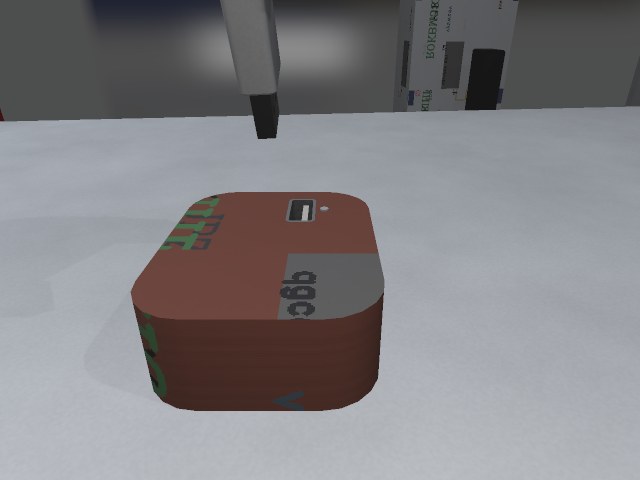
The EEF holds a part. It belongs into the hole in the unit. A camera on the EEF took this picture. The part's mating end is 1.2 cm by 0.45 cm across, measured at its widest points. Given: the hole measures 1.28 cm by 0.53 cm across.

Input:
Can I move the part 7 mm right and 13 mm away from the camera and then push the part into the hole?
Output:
No. That move goes the wrong way. Tilt the part's back end 5° right and 21° away from the camera, pivoting on its tip. Move the part 7 mm right and 13 mm towards the camera. Then push it straight in.
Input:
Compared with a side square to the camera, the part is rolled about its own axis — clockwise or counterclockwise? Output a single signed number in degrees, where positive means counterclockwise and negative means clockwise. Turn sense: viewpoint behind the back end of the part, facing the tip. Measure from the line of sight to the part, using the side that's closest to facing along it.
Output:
-10
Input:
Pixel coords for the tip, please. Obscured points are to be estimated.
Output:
(269, 125)
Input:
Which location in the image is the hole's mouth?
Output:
(301, 209)
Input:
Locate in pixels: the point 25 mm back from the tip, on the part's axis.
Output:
(251, 19)
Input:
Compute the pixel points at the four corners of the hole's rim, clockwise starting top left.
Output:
(292, 200), (313, 200), (311, 220), (288, 220)
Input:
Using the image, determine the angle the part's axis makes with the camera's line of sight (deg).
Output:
58°
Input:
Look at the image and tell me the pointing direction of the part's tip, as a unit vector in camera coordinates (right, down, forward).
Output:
[0.05, 0.67, 0.74]
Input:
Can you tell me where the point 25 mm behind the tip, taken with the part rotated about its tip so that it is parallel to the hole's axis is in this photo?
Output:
(262, 11)
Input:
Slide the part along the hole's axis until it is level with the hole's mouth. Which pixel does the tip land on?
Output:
(272, 191)
